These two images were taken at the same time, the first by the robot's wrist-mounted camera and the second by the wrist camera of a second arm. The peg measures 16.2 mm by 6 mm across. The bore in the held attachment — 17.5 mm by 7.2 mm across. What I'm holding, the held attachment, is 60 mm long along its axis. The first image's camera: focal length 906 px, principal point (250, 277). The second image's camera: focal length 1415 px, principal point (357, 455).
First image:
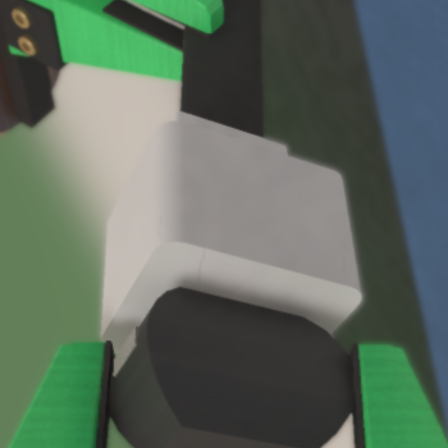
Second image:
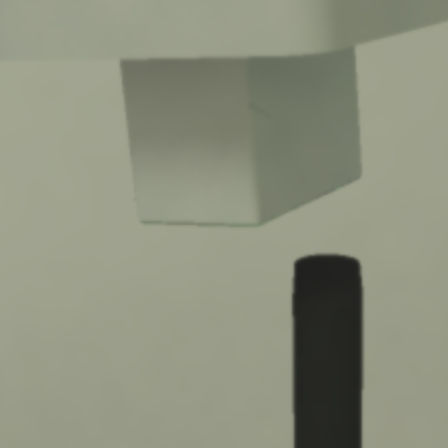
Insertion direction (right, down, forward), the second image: [-0.01, 0.92, 0.40]
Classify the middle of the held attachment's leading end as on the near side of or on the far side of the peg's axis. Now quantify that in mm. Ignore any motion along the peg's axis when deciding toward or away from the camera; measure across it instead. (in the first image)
6.0 mm to the near side
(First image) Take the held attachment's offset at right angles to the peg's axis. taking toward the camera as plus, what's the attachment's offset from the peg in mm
+6.0 mm
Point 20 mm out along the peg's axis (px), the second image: (327, 40)
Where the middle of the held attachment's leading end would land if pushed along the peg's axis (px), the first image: (221, 120)
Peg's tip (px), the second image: (327, 279)
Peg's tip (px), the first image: (221, 143)
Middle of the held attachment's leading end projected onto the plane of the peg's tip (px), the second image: (258, 279)
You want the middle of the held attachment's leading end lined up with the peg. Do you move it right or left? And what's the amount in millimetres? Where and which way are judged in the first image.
0.1 mm right
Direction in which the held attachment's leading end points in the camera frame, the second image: [0.06, 0.93, 0.36]
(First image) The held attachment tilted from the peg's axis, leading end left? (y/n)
Yes
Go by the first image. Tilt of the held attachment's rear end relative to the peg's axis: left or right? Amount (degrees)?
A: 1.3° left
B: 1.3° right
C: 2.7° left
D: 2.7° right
D
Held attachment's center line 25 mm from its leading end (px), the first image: (225, 258)
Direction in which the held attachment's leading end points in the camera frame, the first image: [-0.05, -0.78, 0.62]
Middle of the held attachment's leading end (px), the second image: (256, 199)
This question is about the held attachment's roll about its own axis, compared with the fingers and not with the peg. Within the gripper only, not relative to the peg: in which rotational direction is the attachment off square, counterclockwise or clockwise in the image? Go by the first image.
Clockwise
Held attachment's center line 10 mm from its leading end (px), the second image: (246, 78)
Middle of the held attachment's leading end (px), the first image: (220, 149)
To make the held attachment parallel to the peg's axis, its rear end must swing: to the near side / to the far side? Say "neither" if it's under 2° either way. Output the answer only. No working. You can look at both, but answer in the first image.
Far side
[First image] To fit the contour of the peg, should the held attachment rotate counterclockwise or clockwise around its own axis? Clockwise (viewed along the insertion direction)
Counterclockwise
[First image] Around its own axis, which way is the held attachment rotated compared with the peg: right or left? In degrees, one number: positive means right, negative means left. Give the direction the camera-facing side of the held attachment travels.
+24.4
